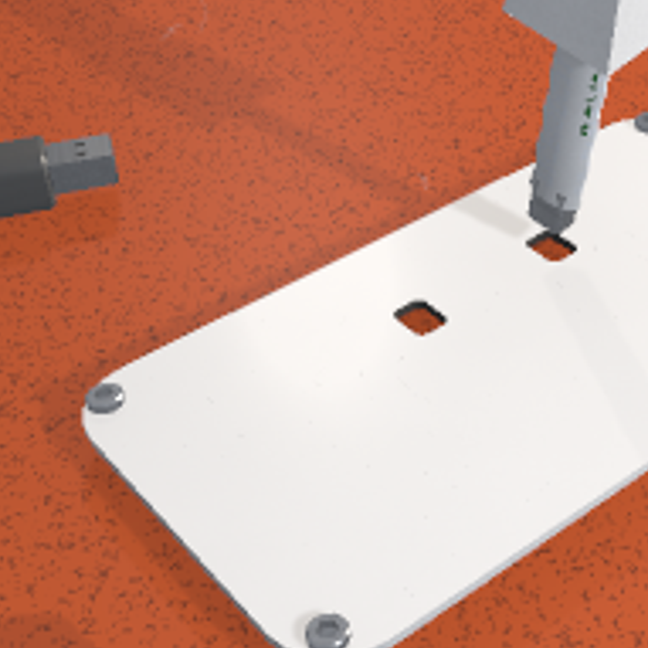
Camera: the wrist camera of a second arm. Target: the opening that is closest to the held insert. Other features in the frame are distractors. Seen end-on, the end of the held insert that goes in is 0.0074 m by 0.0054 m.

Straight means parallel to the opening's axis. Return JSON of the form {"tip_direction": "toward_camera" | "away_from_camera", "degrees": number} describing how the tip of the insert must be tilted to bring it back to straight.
{"tip_direction": "toward_camera", "degrees": 10}
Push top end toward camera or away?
away
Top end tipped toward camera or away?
toward
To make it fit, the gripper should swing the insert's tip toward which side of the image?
Right
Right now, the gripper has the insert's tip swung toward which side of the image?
Left
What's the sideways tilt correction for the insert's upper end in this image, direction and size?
Left, 8°
